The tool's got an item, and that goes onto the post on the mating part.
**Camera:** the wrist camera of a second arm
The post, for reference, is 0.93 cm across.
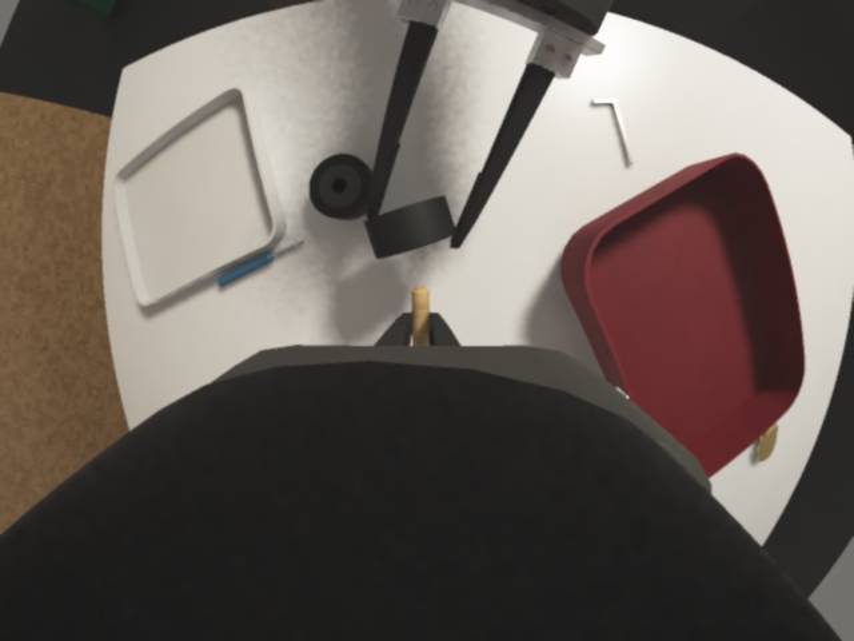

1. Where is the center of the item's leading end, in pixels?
[416, 245]
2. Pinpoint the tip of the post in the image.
[420, 287]
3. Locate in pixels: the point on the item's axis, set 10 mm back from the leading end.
[410, 226]
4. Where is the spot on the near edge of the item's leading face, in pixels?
[415, 249]
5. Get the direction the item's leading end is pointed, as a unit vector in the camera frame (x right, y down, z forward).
[0.30, 0.91, 0.28]
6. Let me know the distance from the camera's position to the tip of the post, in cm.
18.1 cm
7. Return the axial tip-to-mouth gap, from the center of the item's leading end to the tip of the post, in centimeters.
2.11 cm
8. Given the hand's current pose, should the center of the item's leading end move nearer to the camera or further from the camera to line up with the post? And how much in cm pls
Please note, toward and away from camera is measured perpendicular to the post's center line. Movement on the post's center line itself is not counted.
Hard to tell from this view: probably between 1.00 cm nearer and 0.30 cm further. I'd look again from closer, or from another side.
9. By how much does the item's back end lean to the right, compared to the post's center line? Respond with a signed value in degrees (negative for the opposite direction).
-17
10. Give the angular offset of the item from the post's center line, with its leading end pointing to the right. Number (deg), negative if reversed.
+17
